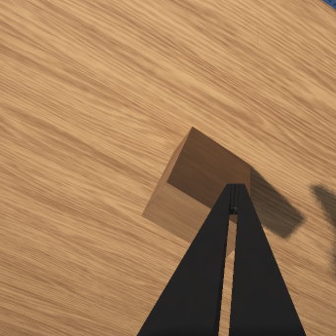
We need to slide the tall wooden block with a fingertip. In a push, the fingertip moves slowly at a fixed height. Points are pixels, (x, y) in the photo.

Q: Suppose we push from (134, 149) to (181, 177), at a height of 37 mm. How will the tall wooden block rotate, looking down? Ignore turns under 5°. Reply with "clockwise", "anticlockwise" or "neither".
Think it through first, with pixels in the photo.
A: In the photo, it goes mostly right.
The center of mass is at (205, 185). Projected to the push's height, it's at (207, 179).
The push's line passes below the center of mass.
Pushing right, below the center of mass, turns it counterclockwise.
Answer: anticlockwise
